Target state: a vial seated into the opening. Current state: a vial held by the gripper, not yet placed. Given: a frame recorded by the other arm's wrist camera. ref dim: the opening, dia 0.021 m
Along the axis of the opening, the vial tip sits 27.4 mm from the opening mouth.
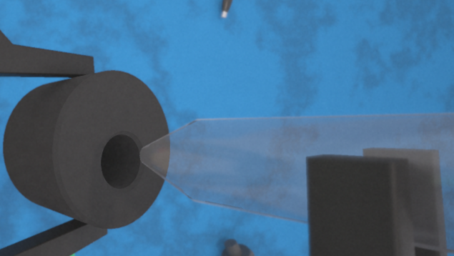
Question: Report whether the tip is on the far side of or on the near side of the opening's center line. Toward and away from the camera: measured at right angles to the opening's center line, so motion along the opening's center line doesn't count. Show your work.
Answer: Tip at x=145, y=155, opening at x=124, y=161
Gap along the axis ≈ 27.4 mm
Pushed straight in, it lands at x=88, y=150
Its miss has a component of 36.6 px to the near side
Scale that way ≈ 2.04 px/mm
Offset = 36.6 / 2.04 = 17.9 mm
Final answer: near side
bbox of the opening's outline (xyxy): [103, 134, 142, 189]
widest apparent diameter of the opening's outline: 55 px
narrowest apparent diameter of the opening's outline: 39 px
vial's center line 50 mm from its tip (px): x=368, y=174
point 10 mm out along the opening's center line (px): x=143, y=163
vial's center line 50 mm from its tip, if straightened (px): x=367, y=174
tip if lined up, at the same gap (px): x=183, y=168
